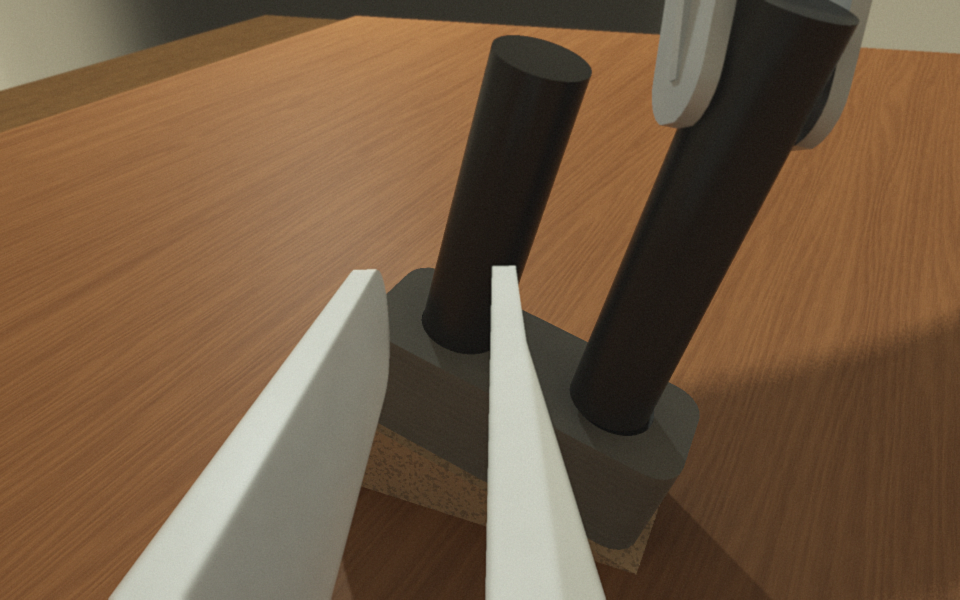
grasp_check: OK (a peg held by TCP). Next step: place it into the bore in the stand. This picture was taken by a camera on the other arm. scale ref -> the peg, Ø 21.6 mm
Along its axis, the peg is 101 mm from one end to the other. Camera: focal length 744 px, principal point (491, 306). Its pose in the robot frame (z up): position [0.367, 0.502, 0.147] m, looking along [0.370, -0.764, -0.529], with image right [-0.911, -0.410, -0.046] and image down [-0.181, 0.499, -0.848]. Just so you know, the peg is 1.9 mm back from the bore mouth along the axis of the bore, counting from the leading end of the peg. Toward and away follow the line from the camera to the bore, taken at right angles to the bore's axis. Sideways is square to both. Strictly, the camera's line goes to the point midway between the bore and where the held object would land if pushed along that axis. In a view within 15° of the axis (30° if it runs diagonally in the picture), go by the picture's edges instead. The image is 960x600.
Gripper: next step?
Shift the peg 1.1 mm right and 1.6 mm away from the camera. Then slide it straight in.
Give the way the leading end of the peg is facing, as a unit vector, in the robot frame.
[0.29, 0.01, -0.96]
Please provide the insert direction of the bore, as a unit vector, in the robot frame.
[0.31, 0.00, -0.95]
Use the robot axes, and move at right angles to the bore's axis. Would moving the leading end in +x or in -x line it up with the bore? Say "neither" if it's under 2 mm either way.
neither
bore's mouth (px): (613, 402)
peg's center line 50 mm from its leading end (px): (685, 239)
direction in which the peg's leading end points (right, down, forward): [-0.23, 0.76, 0.61]
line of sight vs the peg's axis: 49.3°
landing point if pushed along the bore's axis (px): (607, 403)
